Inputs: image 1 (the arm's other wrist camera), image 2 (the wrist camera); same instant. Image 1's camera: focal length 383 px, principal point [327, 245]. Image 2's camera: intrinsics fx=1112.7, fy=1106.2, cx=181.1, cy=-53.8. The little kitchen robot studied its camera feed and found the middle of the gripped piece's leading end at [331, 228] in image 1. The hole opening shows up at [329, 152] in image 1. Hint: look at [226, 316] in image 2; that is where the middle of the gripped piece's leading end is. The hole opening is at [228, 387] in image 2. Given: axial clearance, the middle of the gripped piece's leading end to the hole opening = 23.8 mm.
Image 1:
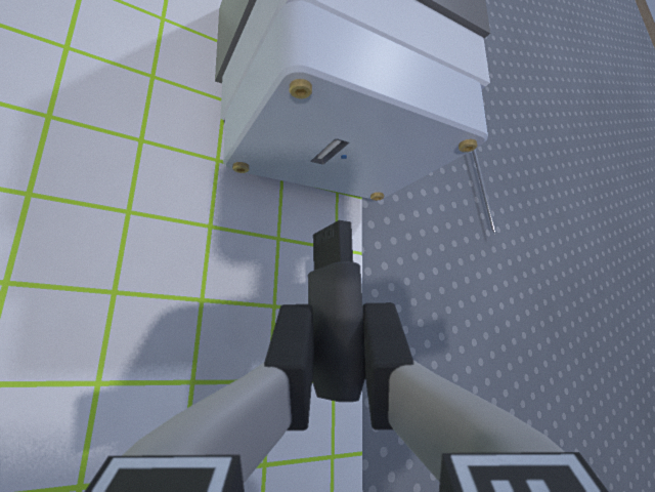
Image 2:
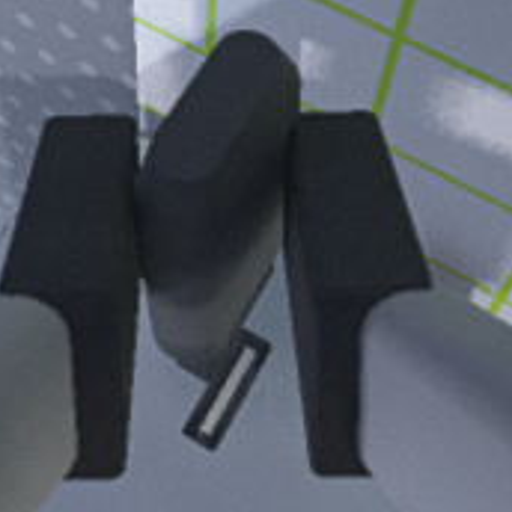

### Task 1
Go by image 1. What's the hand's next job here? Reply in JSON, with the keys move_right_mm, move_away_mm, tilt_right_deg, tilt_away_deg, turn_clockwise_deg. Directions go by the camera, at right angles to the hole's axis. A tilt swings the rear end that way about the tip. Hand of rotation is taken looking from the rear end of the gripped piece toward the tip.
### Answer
{"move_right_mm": -0.1, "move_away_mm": -0.3, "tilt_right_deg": -1, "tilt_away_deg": 0, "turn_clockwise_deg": 0}
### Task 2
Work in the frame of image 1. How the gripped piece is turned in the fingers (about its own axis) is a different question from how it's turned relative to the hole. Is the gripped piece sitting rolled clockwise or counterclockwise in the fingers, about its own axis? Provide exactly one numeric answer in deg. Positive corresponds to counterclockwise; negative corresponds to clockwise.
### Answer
-31
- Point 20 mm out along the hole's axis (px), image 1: [330, 215]
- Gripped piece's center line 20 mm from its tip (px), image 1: [333, 297]
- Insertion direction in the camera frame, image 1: [-0.02, -0.97, 0.25]
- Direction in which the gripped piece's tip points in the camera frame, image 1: [-0.03, -0.97, 0.25]
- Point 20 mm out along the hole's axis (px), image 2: [227, 331]
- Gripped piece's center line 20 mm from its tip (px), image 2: [223, 239]
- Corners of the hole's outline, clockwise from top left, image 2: [241, 325], [274, 344], [214, 454], [179, 432]
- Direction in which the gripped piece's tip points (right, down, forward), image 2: [0.05, 0.64, 0.77]
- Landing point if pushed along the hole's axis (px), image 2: [227, 385]
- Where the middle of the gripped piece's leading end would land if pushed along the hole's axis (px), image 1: [329, 153]
